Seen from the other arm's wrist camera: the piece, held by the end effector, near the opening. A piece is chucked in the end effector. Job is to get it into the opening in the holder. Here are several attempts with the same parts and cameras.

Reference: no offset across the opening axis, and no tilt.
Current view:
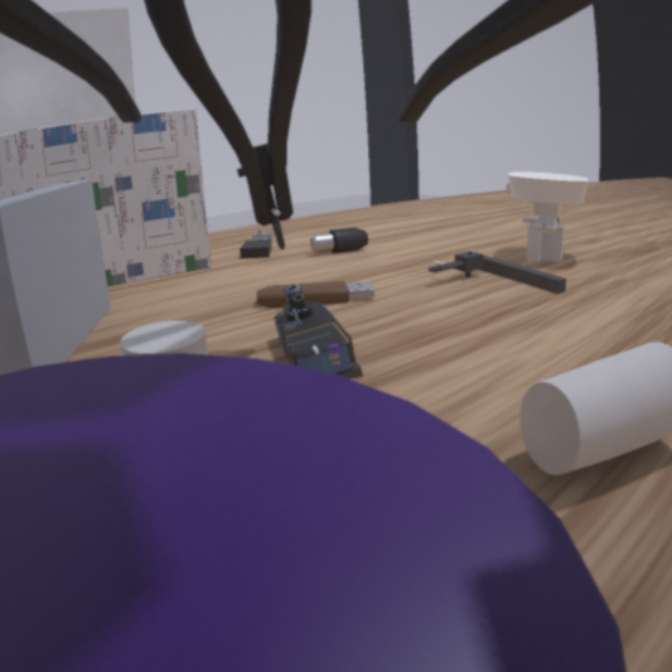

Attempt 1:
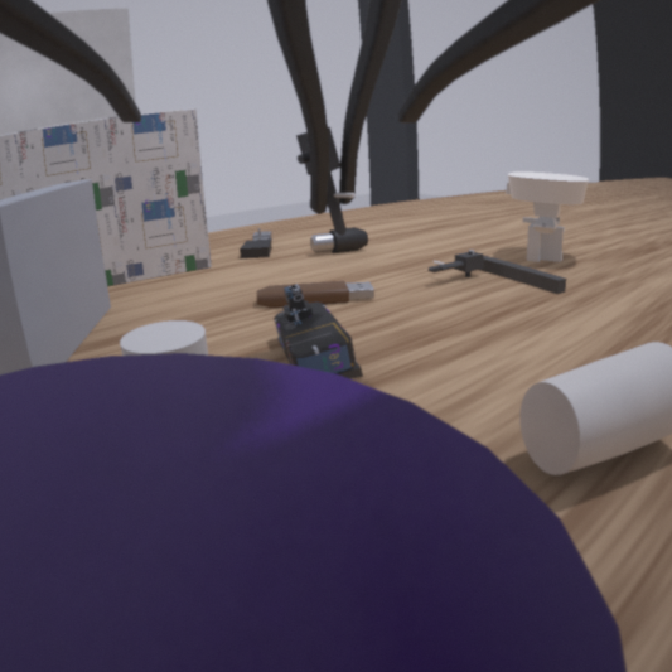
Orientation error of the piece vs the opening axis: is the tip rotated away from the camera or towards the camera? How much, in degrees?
away, 3°
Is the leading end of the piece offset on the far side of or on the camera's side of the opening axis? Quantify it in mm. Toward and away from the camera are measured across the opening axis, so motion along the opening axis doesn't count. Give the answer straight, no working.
camera's side, 2.0 mm
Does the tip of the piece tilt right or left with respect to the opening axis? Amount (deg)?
right, 3°
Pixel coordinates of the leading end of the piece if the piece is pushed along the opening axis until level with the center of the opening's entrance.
(350,276)
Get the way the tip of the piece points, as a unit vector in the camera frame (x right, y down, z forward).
[0.29, 0.86, 0.42]

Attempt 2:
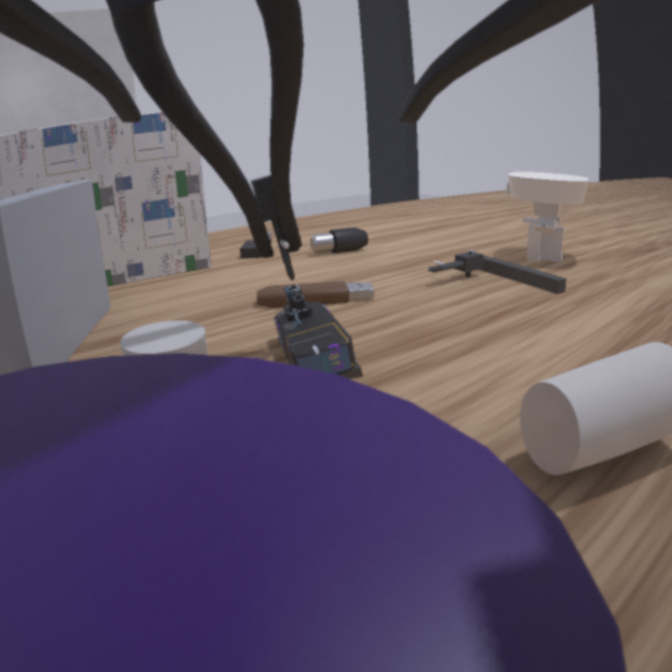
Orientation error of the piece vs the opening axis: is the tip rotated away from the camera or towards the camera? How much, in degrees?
towards, 1°
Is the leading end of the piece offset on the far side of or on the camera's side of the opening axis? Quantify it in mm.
camera's side, 3.8 mm
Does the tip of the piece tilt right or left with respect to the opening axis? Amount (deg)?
right, 2°
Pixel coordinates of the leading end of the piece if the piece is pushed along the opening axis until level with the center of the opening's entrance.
(295,290)
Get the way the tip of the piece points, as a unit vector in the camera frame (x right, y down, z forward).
[0.27, 0.90, 0.35]

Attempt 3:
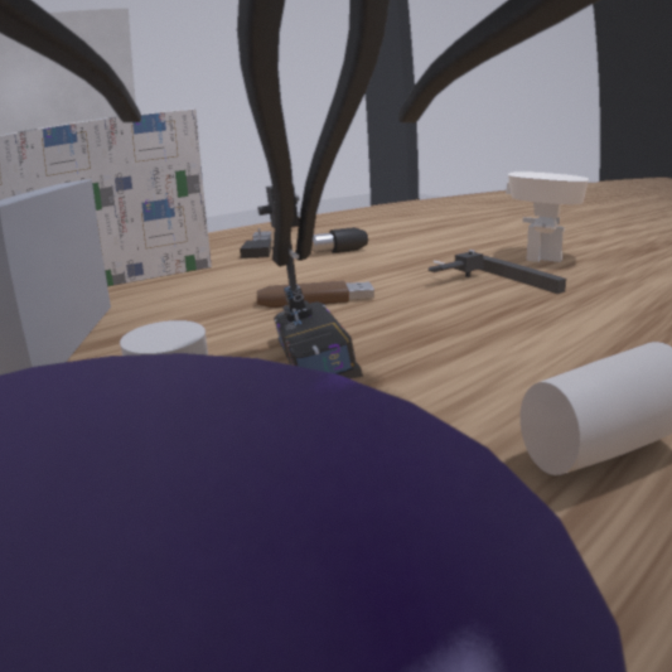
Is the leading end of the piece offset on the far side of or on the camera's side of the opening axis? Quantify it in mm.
camera's side, 3.0 mm
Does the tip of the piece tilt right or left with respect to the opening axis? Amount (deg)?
left, 6°
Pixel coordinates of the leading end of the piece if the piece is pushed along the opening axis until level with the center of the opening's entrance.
(293,290)
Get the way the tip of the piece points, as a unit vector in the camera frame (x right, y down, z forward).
[0.14, 0.92, 0.37]

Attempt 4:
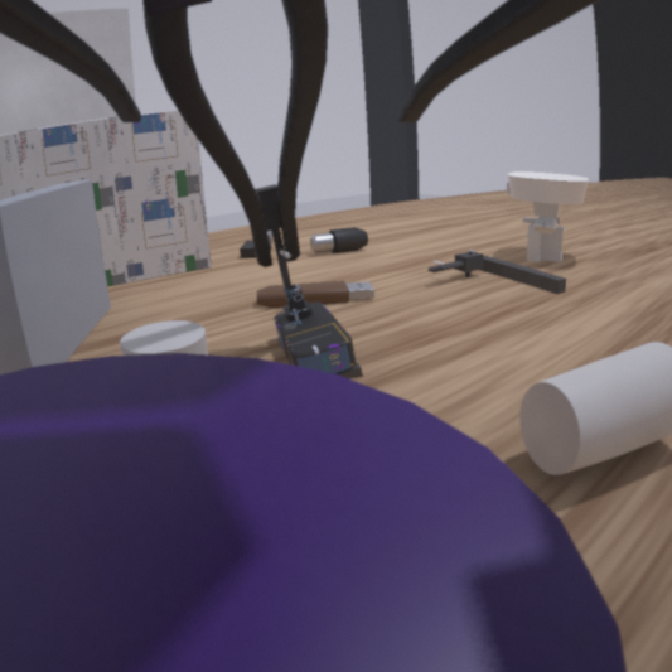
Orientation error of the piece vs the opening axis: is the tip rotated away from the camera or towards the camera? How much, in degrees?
0°
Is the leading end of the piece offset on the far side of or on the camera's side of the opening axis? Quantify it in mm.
far side, 0.2 mm
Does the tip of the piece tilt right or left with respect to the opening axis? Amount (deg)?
left, 2°
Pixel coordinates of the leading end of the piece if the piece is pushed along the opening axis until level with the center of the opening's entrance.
(288,288)
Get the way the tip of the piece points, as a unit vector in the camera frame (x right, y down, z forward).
[0.21, 0.90, 0.38]

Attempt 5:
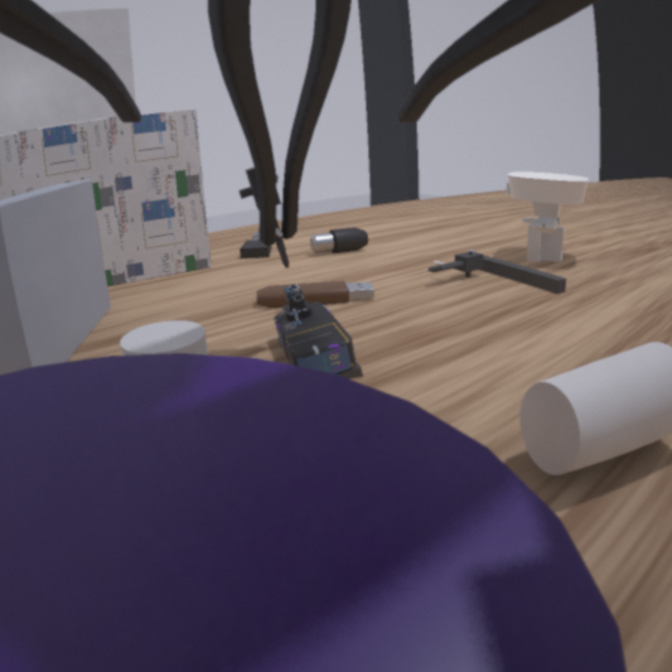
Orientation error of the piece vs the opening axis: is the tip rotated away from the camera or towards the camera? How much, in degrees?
0°
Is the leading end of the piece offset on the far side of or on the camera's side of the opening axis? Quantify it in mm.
0.0 mm
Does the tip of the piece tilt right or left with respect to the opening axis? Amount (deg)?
right, 2°
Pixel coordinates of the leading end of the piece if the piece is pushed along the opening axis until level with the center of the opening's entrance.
(292,287)
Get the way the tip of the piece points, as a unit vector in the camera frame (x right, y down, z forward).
[0.28, 0.89, 0.37]

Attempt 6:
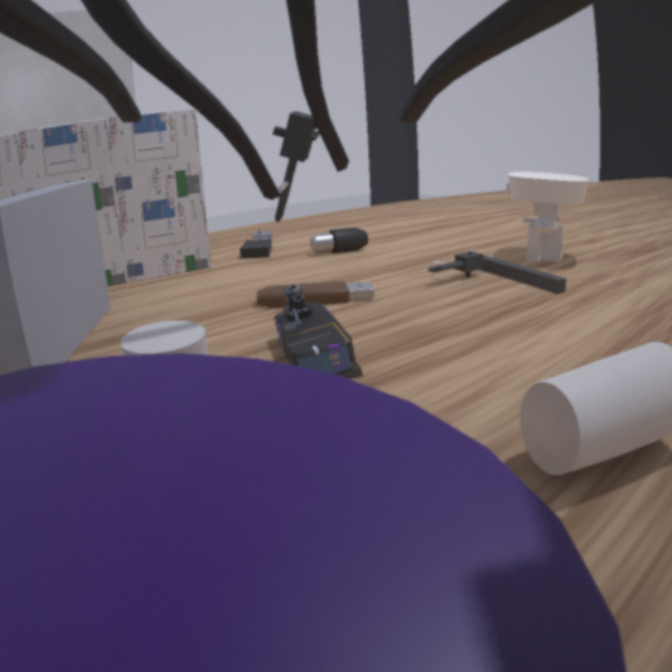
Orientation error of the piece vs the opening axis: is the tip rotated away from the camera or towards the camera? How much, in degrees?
away, 13°
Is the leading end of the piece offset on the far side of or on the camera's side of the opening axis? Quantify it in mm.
camera's side, 5.1 mm
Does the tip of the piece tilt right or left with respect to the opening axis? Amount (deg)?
left, 26°
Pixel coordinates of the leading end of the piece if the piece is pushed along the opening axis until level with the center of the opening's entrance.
(295,291)
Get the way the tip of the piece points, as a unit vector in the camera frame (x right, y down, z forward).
[-0.22, 0.82, 0.53]

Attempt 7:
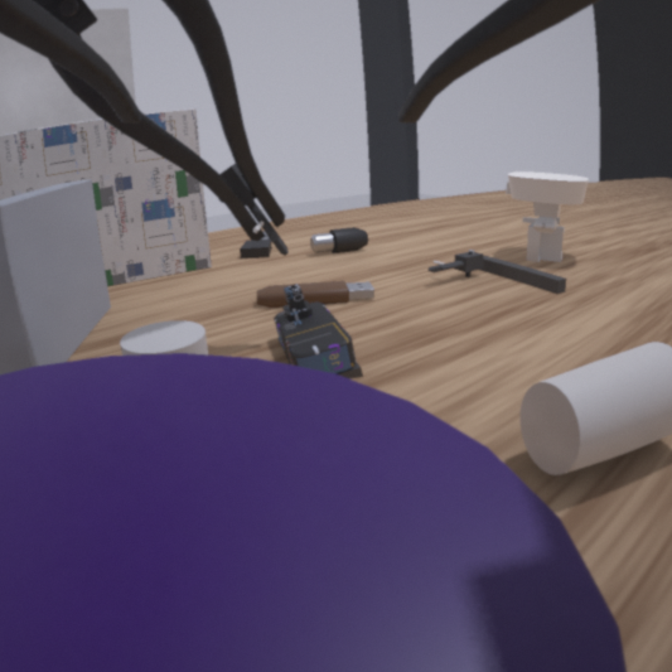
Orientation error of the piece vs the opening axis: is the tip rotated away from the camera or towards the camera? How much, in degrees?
towards, 4°
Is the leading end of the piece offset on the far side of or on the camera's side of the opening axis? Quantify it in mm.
far side, 3.3 mm
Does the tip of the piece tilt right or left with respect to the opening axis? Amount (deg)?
right, 21°
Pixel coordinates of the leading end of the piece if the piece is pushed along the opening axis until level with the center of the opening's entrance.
(294,284)
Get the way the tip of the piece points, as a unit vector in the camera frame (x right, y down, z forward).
[0.57, 0.77, 0.26]
